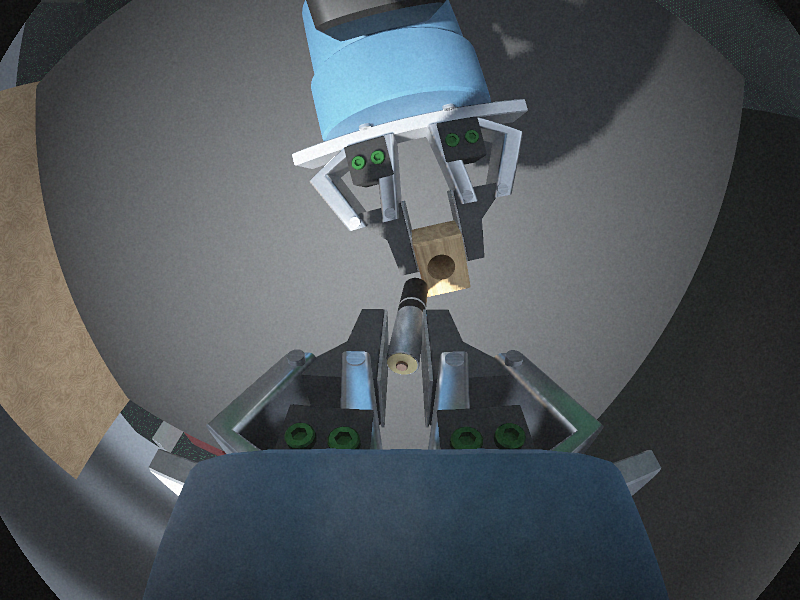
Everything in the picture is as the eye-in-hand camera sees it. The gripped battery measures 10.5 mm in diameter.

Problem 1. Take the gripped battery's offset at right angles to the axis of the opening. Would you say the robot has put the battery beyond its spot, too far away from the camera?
Yes

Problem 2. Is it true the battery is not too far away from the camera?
No

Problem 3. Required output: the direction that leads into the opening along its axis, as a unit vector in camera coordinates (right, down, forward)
[-0.01, -0.50, 0.86]

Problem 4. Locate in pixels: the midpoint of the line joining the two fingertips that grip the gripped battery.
(405, 333)

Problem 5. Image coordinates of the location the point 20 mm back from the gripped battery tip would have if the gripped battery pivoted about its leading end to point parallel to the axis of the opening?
(417, 315)

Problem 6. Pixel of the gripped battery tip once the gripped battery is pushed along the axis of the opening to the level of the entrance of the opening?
(415, 286)

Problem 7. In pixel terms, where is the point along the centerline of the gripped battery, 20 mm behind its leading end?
(410, 316)

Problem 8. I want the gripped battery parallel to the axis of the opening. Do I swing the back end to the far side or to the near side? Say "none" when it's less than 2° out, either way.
none

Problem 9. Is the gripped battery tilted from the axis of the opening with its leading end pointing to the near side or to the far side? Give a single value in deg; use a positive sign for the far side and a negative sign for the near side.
-1

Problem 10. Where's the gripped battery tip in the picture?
(415, 287)

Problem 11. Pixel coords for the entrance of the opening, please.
(441, 267)

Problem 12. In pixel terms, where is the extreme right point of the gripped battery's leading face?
(427, 286)

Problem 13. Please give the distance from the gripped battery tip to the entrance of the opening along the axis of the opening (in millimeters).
1.3
